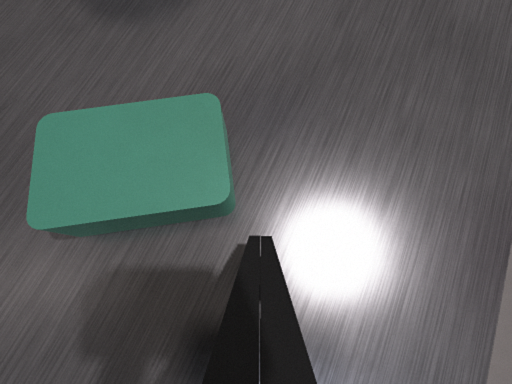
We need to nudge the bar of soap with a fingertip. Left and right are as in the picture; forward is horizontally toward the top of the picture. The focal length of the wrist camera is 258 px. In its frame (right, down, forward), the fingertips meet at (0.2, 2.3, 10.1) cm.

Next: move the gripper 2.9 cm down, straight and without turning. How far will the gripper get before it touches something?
About 0.9 cm

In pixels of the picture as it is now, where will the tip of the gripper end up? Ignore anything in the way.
(260, 255)

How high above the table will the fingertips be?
-1.6 cm

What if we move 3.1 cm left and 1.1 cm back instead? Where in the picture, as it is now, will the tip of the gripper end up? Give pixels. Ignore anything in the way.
(178, 280)

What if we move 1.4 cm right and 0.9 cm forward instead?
(296, 227)
